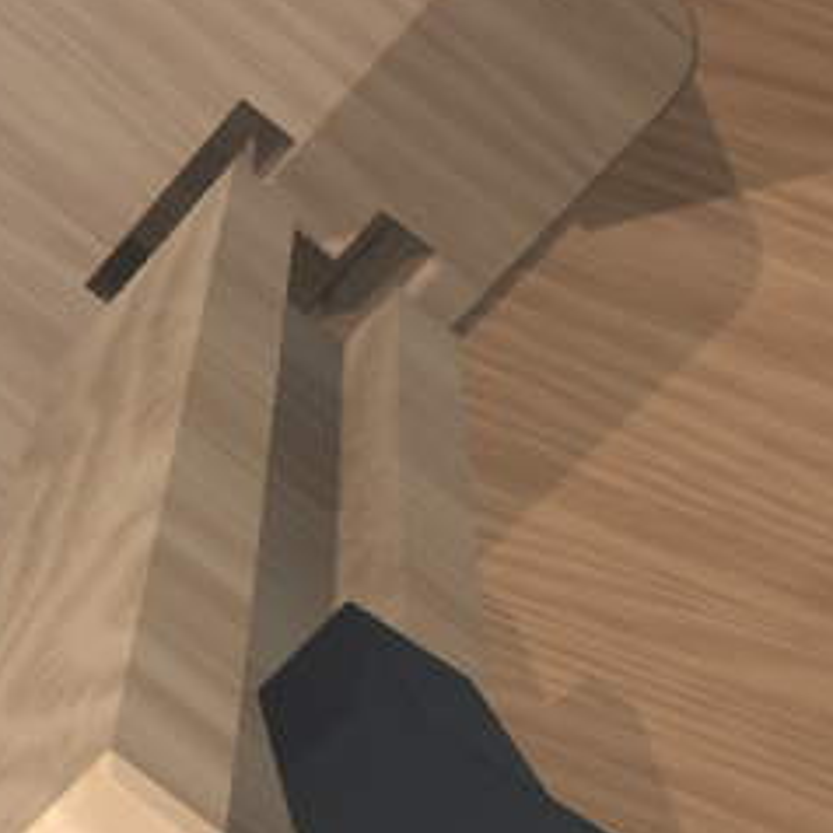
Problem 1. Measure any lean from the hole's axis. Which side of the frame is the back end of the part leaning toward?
Left

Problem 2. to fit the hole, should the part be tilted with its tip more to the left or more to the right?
left

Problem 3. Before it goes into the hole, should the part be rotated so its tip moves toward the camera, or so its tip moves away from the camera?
It should be rotated so its tip moves away from the camera.

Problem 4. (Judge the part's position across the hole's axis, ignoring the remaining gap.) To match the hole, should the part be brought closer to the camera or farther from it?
Farther

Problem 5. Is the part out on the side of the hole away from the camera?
No
